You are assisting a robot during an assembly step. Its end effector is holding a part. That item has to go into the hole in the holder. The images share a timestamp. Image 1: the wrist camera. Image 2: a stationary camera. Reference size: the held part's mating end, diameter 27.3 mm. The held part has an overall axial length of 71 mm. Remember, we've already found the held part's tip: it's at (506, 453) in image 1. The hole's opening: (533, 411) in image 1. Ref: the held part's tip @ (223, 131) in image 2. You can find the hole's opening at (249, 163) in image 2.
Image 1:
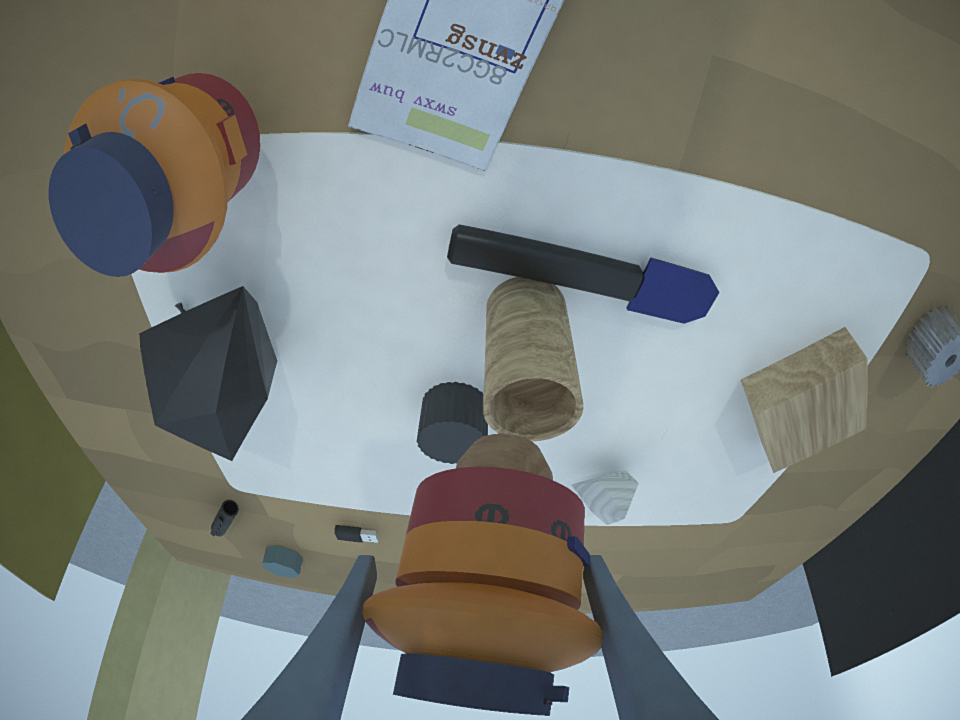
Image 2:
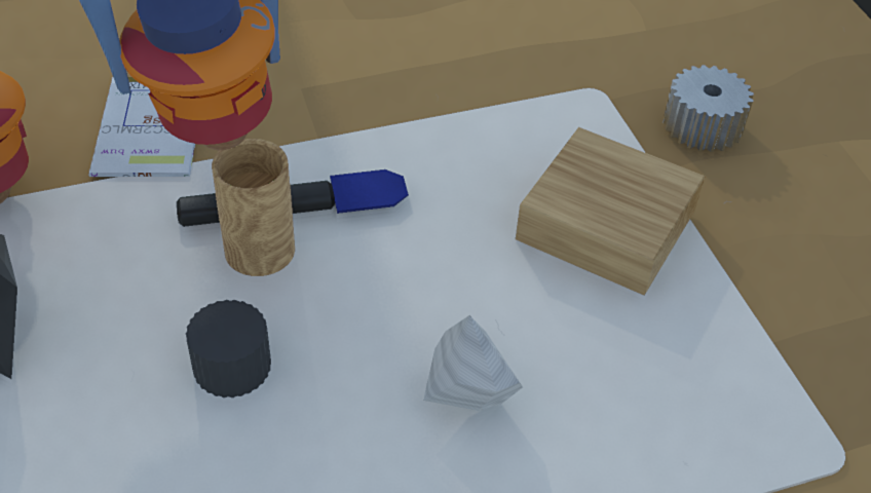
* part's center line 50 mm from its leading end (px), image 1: (483, 625)
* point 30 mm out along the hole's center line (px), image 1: (538, 492)
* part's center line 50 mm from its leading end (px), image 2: (198, 41)
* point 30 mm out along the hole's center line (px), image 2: (243, 109)
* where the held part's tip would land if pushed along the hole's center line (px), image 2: (227, 165)
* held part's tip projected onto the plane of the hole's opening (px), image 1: (506, 405)
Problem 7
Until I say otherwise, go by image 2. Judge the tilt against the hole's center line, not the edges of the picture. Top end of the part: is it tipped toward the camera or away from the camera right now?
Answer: toward
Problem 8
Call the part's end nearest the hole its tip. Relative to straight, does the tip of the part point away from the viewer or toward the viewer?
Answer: away
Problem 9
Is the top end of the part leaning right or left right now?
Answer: Left
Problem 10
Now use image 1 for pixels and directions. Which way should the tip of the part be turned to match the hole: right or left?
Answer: Left
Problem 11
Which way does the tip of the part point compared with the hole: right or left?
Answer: Right
